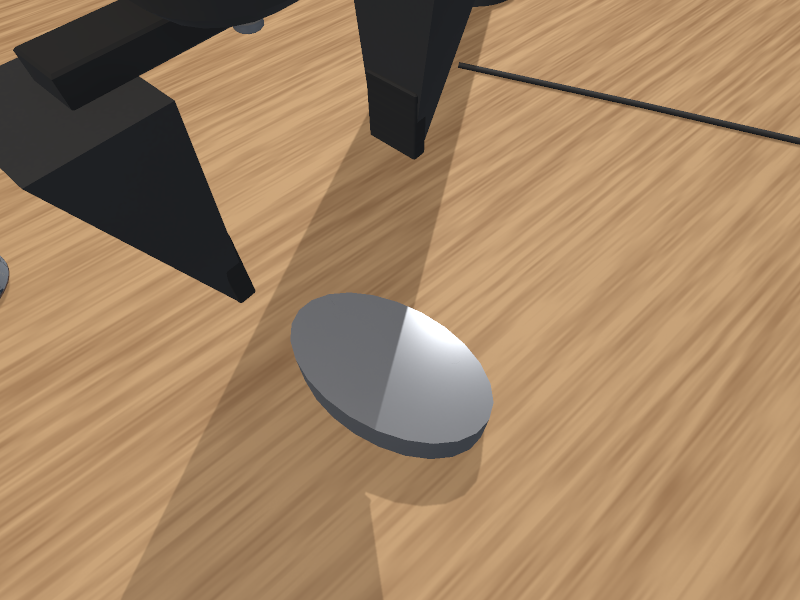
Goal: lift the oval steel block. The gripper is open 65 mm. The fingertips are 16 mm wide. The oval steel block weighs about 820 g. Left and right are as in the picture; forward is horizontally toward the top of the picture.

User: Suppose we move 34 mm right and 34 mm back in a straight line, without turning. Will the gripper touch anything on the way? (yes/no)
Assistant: no
